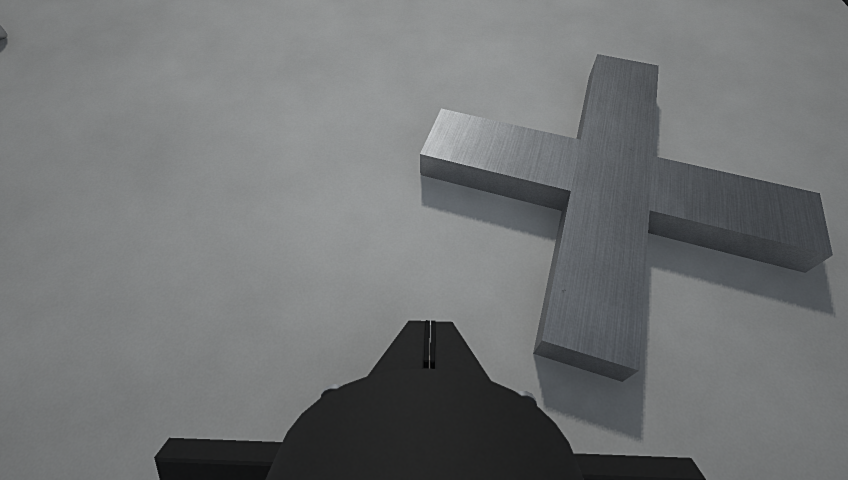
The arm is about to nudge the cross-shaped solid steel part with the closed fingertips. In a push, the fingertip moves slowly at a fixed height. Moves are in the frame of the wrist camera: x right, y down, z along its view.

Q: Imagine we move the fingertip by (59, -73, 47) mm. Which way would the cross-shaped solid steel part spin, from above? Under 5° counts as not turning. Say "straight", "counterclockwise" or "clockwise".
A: clockwise

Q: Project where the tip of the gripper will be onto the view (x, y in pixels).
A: (567, 143)

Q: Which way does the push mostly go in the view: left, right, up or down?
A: up

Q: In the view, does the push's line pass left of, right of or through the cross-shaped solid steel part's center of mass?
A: Left of it
